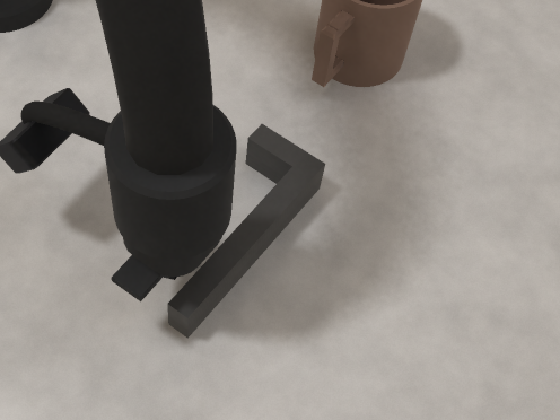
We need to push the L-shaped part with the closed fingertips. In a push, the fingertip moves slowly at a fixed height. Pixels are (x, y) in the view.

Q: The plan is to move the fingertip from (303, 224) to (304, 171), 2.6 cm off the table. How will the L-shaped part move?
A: It slides, and turns counterclockwise by about 5° (seen from above).
